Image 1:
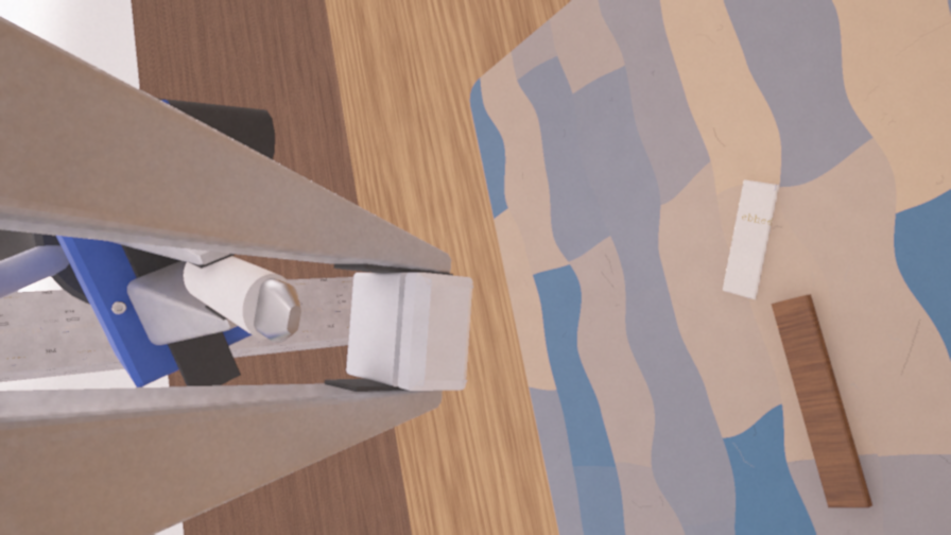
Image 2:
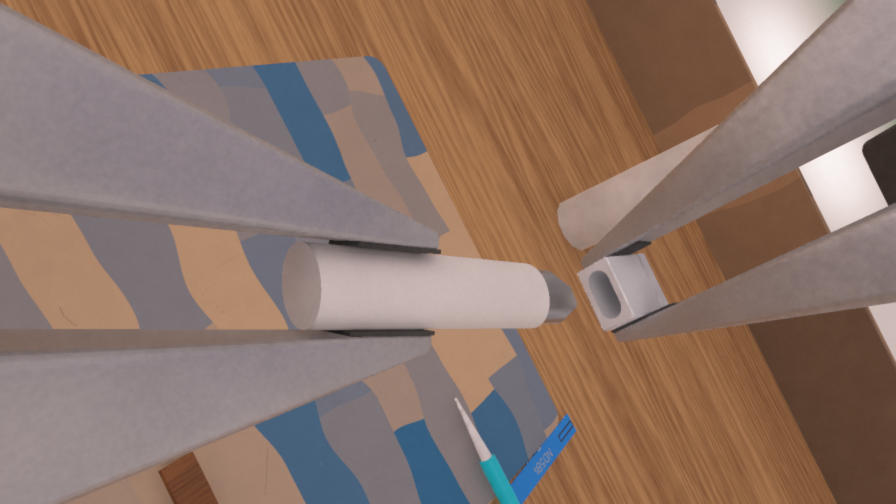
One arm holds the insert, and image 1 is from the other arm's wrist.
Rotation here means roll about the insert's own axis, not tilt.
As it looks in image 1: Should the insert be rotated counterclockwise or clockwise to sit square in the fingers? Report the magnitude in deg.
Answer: 31° counterclockwise
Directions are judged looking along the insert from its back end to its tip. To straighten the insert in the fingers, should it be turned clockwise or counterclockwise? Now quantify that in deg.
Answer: 31° clockwise
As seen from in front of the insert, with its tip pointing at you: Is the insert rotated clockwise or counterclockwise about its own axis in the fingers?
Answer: clockwise
